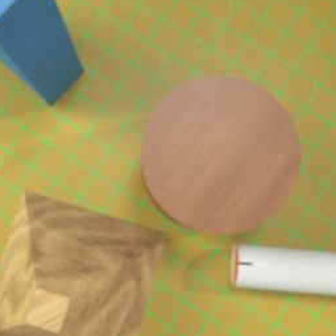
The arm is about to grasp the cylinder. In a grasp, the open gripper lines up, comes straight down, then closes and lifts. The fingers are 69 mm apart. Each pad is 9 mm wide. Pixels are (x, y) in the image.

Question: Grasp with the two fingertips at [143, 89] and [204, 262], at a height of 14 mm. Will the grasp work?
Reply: Yes.
